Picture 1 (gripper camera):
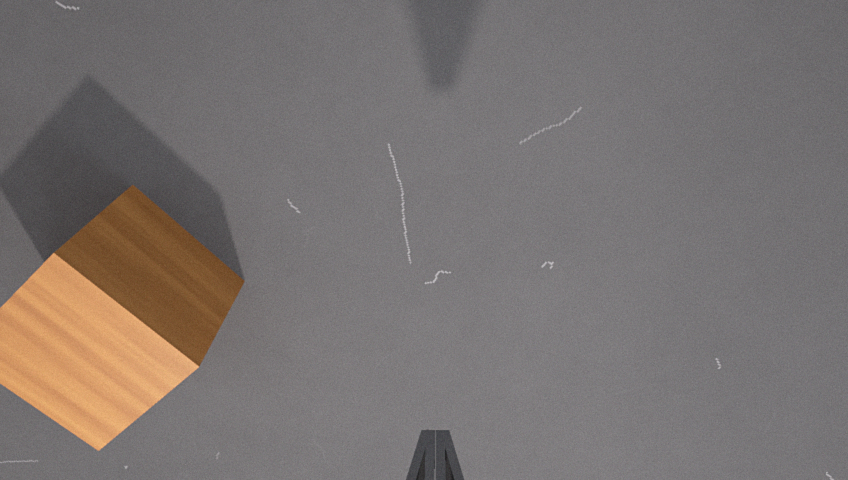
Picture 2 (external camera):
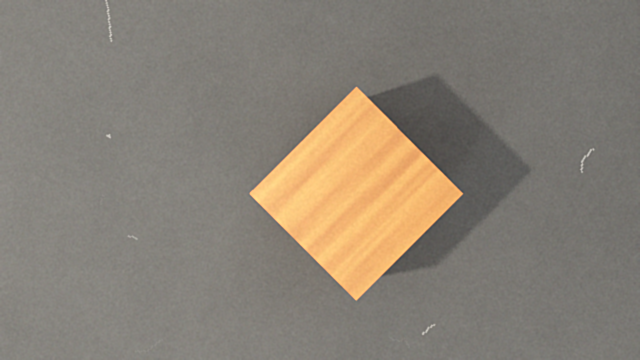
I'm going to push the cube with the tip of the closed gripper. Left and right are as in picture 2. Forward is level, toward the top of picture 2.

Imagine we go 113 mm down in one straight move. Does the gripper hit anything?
Yes.
